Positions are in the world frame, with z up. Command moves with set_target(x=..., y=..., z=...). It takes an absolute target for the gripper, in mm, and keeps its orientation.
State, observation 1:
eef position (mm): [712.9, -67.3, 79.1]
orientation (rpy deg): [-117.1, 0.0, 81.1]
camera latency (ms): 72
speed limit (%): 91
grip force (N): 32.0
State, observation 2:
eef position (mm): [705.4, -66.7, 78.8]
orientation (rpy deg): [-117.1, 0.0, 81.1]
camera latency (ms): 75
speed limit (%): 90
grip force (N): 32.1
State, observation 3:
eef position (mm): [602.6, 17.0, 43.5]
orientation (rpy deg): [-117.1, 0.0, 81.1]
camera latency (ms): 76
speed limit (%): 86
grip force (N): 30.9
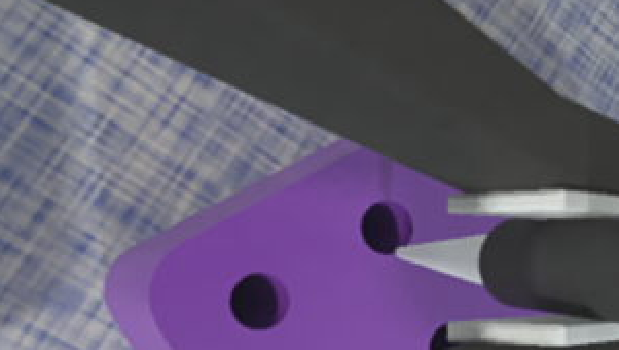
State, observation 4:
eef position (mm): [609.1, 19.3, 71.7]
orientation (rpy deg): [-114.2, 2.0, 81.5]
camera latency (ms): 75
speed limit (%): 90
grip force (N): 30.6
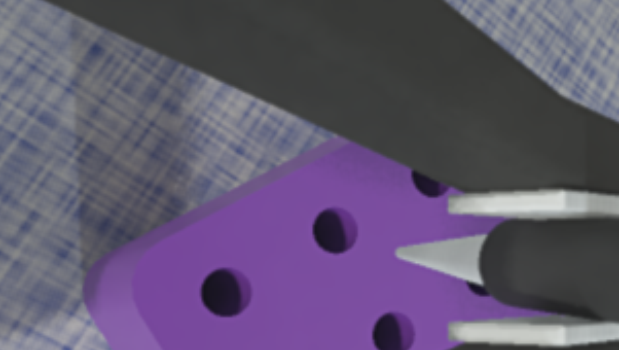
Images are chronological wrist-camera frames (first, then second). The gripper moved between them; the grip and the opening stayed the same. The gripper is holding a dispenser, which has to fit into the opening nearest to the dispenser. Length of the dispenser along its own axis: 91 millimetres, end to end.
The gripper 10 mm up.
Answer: set_target(x=609.1, y=19.3, z=81.7)

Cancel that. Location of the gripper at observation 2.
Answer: [705.4, -66.7, 78.8]

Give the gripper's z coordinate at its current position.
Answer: 71.7
